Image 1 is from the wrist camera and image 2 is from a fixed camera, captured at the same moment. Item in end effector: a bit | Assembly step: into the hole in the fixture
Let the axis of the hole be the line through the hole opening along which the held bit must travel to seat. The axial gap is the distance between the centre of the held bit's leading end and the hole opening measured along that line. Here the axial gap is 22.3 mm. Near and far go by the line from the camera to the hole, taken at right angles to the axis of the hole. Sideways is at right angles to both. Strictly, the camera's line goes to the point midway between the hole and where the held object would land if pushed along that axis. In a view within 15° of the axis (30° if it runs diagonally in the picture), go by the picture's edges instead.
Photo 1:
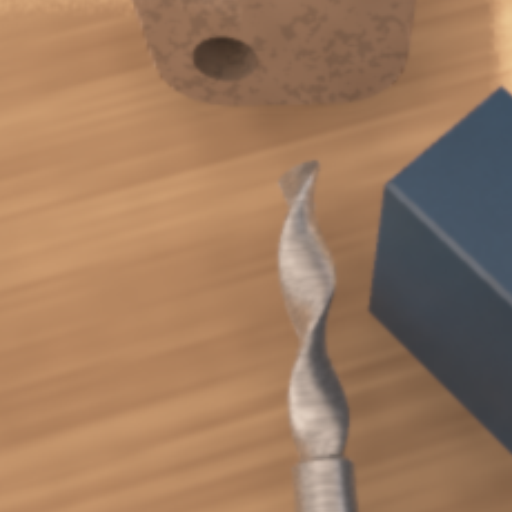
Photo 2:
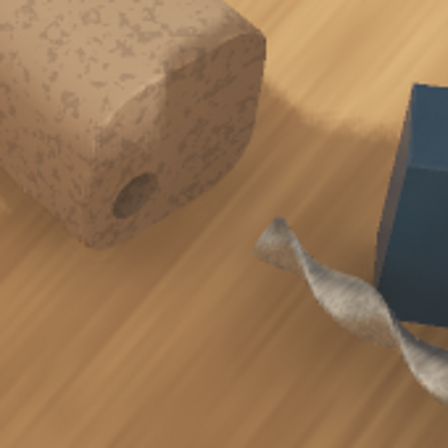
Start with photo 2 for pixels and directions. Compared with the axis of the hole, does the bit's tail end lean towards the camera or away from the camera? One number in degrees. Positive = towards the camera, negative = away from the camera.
-2

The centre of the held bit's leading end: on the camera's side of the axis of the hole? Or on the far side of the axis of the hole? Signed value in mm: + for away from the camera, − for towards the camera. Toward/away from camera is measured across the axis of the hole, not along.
6.1

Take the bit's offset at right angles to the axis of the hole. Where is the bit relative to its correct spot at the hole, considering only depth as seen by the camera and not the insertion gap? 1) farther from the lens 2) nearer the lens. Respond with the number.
1

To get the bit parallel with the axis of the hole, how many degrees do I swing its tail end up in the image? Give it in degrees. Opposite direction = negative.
-3

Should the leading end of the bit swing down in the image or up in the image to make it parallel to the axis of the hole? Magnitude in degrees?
Up, 3 deg

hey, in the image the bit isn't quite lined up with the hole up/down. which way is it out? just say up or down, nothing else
up

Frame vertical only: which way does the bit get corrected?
Toward the bottom
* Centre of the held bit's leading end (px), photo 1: (299, 173)
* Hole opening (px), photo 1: (225, 59)
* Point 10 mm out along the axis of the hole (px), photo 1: (224, 111)
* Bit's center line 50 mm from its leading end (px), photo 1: (324, 482)
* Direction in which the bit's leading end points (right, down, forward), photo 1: [-0.08, -0.96, 0.26]
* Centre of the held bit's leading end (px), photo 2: (266, 235)
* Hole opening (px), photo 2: (134, 195)
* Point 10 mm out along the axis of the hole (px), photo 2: (170, 228)
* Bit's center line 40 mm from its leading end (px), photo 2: (435, 366)
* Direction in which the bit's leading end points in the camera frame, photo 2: [-0.64, -0.57, 0.52]
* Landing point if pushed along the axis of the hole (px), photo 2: (184, 163)
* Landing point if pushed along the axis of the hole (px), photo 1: (297, 55)
